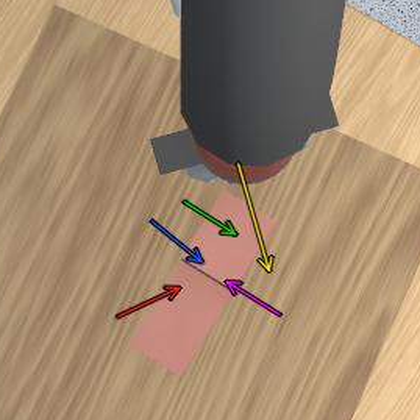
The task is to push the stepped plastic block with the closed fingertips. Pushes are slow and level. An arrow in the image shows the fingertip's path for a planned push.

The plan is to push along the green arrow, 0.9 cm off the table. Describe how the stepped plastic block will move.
It slides, and turns clockwise by about 25° (seen from above).

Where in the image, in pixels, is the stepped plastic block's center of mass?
(210, 271)

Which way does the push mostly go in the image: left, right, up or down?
right

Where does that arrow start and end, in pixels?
From (184, 201) to (235, 234)
